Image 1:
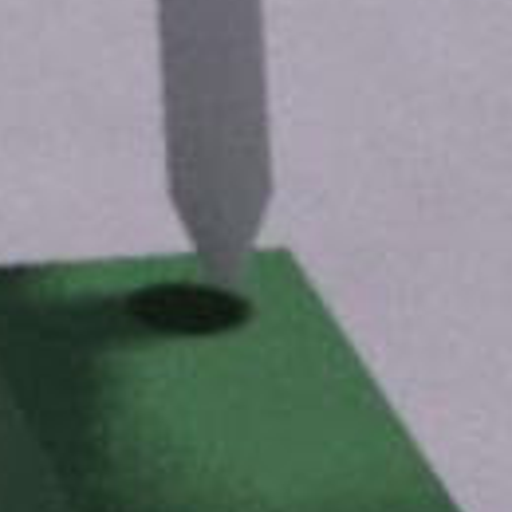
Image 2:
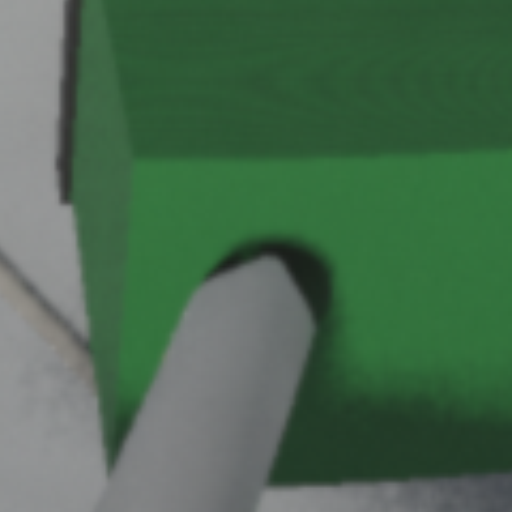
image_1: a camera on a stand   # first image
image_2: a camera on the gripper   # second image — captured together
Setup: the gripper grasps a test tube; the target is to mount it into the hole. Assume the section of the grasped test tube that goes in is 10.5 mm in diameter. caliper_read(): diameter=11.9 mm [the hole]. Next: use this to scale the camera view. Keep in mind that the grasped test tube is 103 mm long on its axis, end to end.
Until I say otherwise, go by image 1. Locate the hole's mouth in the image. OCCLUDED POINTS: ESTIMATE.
[184, 307]
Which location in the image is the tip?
[226, 286]
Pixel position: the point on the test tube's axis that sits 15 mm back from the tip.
[217, 137]
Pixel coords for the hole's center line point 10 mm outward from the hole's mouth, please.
[189, 217]
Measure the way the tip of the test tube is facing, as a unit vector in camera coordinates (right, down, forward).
[0.06, 1.00, 0.03]
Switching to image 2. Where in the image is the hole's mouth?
[264, 299]
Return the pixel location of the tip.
[269, 269]
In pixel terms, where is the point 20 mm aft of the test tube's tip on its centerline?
[222, 393]
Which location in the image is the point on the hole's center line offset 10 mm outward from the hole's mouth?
[282, 358]
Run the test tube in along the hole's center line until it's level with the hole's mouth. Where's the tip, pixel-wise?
[265, 259]
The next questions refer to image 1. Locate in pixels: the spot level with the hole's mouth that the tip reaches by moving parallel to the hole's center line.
[225, 304]
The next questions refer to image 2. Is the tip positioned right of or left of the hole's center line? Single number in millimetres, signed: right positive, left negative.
+1
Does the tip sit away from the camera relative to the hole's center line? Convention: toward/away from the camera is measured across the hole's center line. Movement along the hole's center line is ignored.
No
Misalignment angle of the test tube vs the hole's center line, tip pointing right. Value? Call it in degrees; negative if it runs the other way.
+18
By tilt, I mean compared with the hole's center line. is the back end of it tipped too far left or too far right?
left
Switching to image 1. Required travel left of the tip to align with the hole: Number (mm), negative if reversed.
+4
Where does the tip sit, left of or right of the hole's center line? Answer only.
Right
